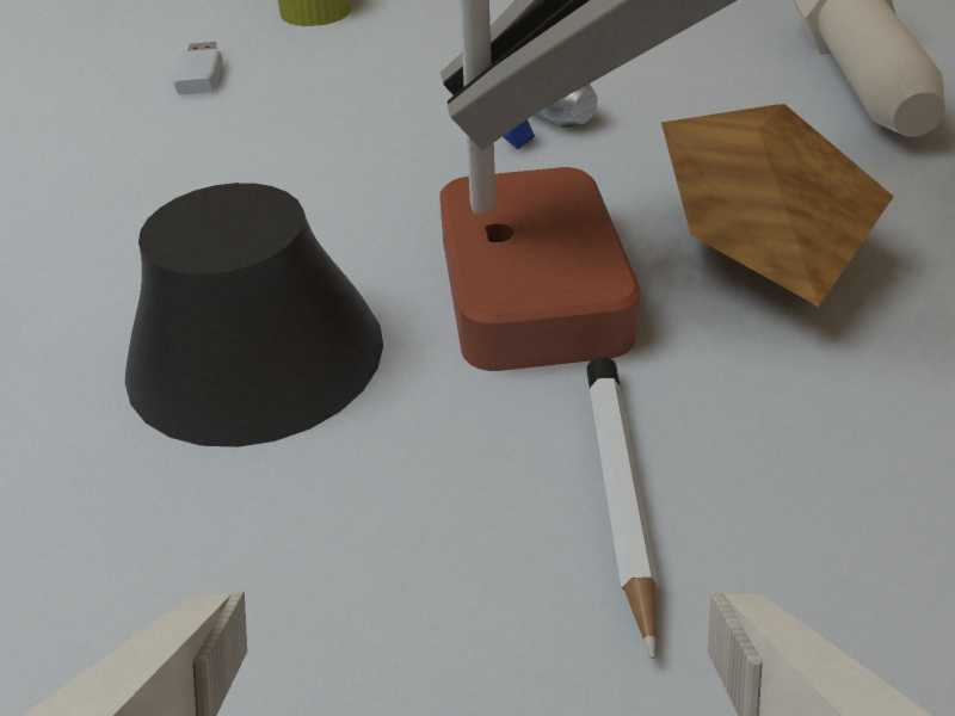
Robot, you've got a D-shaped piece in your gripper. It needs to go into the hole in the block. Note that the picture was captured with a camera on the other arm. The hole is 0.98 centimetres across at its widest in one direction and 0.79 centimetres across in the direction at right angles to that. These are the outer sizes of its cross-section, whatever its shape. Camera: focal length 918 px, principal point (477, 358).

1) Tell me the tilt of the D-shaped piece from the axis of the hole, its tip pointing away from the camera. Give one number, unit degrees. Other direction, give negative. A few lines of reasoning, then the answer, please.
If it were straight, the D-shaped piece would be seen about 58° from end-on
It's seen about 59° from end-on
Its upper end leans 59 - 58 = 1° away from the camera, so its tip points towards the camera
So: -1
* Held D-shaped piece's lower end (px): (480, 205)
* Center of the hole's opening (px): (497, 232)
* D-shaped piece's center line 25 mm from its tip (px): (476, 124)
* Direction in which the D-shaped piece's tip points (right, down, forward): [0.04, 0.76, 0.64]
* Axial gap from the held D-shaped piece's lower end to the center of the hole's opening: 9.8 mm
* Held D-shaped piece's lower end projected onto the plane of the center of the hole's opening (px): (481, 234)
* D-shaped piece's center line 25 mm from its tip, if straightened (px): (476, 125)
